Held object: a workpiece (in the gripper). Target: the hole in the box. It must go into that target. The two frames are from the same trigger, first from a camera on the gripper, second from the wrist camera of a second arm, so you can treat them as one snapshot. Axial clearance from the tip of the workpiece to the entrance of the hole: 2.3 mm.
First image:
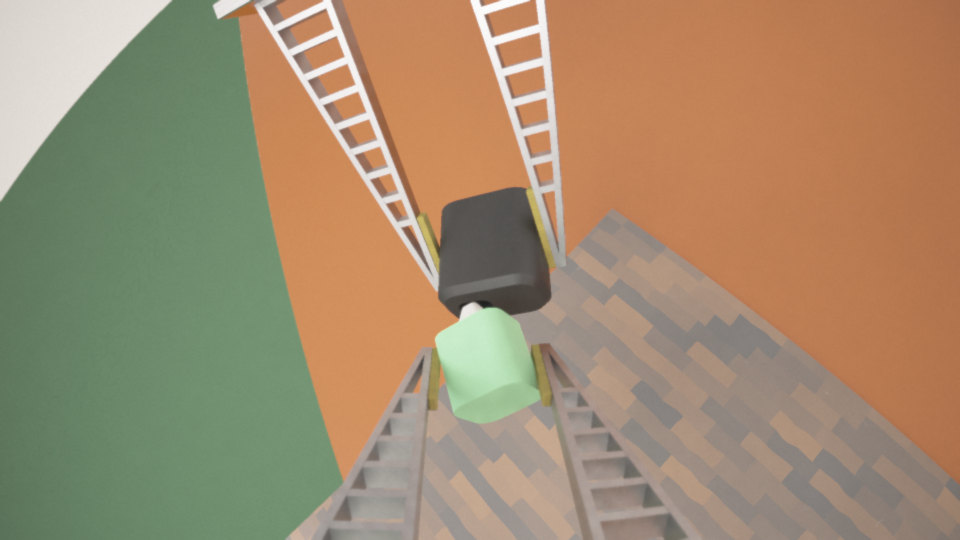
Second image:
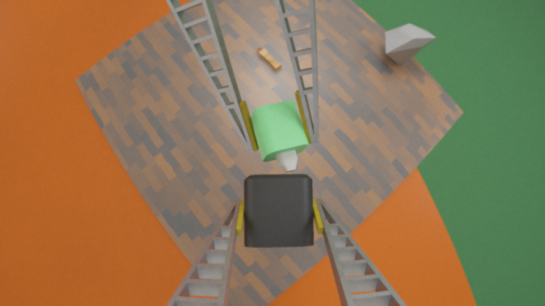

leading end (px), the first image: (470, 307)
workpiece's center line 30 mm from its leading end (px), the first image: (495, 390)
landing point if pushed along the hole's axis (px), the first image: (470, 300)
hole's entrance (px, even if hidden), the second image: (290, 176)

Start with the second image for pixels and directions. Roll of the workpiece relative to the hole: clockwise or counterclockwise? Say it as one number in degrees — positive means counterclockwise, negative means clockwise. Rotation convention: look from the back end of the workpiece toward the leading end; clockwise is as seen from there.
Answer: 10.0

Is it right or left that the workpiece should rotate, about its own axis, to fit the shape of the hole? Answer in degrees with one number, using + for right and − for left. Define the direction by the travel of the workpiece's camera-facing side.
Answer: -10.0
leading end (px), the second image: (290, 170)

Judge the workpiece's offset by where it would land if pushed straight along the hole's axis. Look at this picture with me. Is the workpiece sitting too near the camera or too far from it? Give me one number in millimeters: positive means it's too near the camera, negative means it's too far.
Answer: +5.0 mm
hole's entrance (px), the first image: (476, 307)
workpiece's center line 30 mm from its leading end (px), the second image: (274, 118)

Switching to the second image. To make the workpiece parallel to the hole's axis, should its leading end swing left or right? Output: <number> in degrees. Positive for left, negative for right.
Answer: 15.3
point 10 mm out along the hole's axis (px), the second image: (289, 158)
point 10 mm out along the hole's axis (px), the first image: (476, 335)

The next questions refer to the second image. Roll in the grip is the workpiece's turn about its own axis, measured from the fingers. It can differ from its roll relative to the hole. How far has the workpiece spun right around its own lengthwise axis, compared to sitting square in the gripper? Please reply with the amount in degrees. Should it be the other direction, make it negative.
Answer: 32.0
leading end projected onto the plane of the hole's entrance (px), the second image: (290, 175)
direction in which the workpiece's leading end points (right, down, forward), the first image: [-0.25, -0.78, 0.58]
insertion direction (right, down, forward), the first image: [0.00, -0.86, 0.52]
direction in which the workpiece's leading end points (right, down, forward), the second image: [0.28, 0.94, -0.21]

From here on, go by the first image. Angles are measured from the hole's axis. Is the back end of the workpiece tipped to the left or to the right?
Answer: right

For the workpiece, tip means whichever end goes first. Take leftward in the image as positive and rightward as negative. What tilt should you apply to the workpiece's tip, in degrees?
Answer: -14.3°
